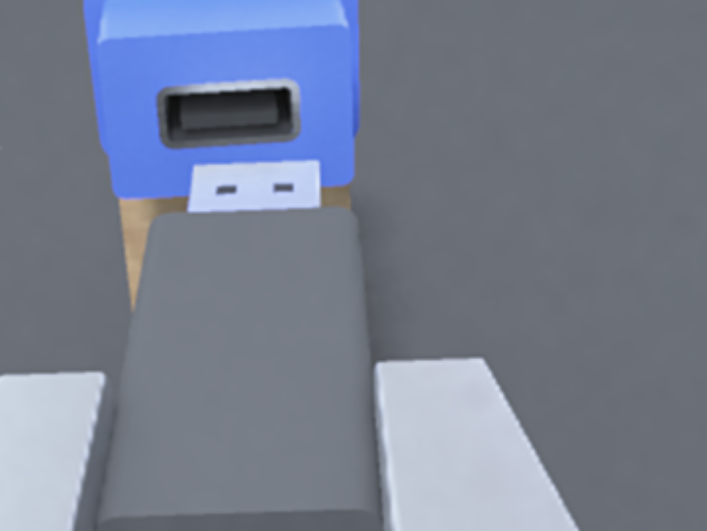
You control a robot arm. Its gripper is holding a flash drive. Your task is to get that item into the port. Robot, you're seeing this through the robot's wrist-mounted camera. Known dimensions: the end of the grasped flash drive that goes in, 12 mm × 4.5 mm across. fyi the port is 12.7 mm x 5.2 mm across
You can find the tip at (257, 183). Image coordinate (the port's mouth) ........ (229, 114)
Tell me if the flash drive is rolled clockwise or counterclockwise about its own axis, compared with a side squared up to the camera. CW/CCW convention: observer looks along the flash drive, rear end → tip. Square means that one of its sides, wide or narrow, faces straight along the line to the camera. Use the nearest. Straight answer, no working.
Counterclockwise
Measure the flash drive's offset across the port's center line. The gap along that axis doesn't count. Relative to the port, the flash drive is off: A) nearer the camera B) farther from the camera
B
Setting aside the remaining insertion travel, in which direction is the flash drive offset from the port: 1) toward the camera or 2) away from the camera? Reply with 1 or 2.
2
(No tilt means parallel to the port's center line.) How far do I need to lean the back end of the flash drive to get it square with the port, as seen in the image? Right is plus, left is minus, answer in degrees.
4°
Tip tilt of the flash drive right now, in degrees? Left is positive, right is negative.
-4°
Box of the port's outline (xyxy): [163, 85, 293, 142]
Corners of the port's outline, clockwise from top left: (163, 94), (291, 85), (293, 134), (167, 142)
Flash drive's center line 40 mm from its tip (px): (245, 431)
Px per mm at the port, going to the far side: 9.4
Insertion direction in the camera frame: [-0.06, -0.52, 0.85]
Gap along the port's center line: 8 mm
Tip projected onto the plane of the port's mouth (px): (254, 150)
